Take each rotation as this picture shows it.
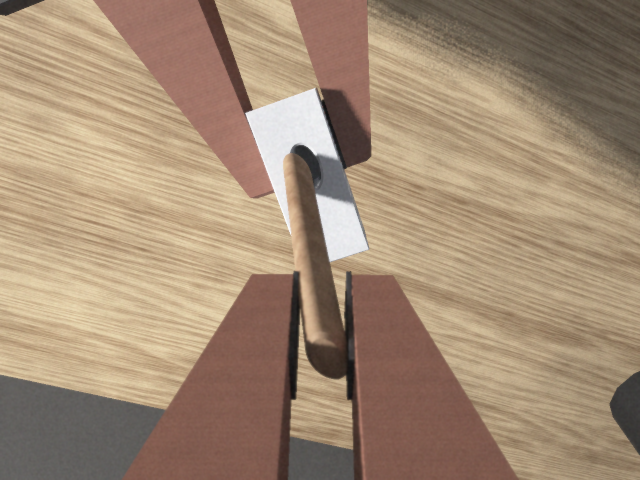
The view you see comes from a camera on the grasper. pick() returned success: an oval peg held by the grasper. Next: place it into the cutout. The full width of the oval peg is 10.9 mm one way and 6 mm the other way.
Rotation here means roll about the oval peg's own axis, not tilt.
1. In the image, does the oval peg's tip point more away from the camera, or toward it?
Away
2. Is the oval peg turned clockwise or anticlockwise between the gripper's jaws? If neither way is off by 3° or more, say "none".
Anticlockwise
